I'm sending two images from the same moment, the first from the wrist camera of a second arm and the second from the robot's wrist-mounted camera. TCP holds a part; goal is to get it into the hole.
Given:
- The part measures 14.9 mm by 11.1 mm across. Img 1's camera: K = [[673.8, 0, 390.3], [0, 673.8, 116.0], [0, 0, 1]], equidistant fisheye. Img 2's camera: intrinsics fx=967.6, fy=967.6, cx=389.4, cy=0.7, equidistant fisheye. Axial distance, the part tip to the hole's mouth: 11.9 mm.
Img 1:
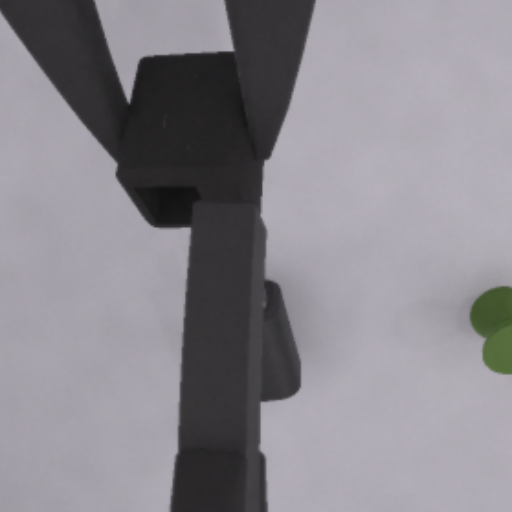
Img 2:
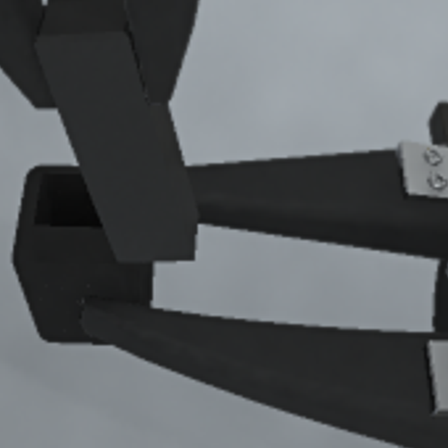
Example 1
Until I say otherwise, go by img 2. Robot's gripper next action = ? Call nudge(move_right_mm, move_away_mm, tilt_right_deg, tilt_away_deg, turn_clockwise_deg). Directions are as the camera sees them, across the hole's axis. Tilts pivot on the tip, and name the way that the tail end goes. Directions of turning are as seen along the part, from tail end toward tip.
nudge(-14.9, 22.1, 7, -3, -2)
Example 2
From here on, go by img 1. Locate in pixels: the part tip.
[232, 213]
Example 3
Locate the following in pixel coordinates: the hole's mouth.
[174, 206]
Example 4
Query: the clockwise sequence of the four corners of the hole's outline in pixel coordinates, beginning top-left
[132, 187], [195, 185], [214, 223], [157, 223]
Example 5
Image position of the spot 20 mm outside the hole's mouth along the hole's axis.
[165, 290]
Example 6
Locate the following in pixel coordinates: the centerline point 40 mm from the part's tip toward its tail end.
[221, 433]
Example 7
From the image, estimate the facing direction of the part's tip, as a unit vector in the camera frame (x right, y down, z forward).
[-0.02, -0.89, 0.46]
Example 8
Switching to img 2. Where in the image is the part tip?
[159, 240]
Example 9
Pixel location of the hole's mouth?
[78, 199]
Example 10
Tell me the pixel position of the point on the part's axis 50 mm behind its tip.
[97, 51]
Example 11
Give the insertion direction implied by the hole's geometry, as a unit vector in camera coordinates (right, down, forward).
[-0.11, 0.75, 0.66]
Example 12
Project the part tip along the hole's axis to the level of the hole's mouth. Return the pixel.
[164, 273]
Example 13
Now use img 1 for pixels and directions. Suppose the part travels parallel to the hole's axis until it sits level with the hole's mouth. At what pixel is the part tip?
[236, 157]
